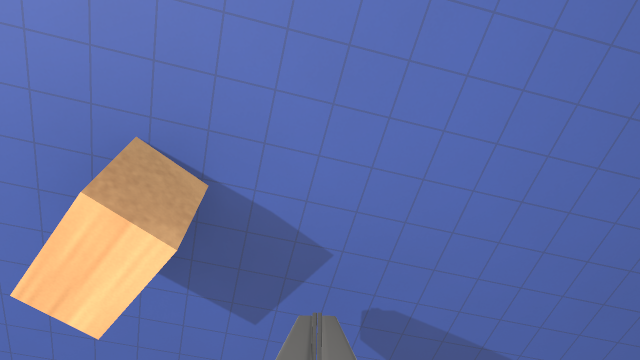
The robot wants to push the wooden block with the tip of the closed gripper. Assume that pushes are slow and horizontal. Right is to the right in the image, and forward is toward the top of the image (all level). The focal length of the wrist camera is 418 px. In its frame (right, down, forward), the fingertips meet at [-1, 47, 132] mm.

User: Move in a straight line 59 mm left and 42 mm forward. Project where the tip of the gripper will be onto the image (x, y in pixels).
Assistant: [97, 216]

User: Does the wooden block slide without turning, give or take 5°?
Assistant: No
